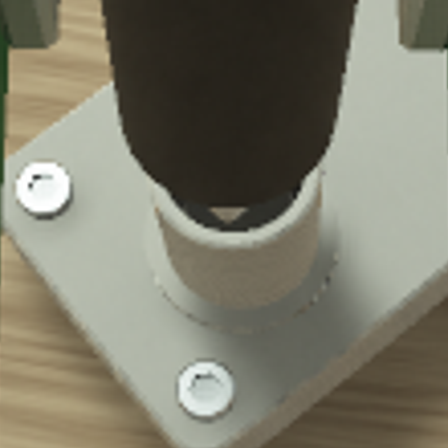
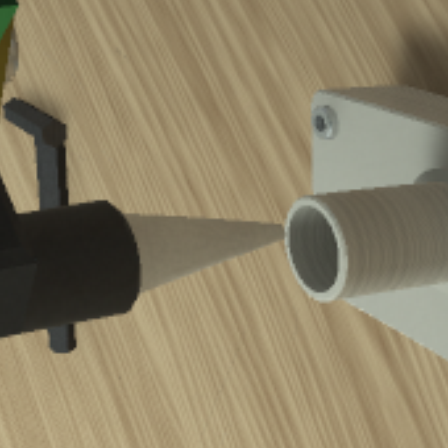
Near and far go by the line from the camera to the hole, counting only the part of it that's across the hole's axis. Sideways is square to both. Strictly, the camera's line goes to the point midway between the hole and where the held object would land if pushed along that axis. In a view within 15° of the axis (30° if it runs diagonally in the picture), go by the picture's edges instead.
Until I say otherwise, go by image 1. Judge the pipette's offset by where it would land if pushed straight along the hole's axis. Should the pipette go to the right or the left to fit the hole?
It should go to the right.

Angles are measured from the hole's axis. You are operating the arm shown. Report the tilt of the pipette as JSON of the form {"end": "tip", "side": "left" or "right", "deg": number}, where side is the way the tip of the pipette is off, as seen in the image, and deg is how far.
{"end": "tip", "side": "left", "deg": 2}

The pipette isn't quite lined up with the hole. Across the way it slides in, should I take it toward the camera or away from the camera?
away

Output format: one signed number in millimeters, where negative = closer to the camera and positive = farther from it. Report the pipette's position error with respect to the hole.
-6.2
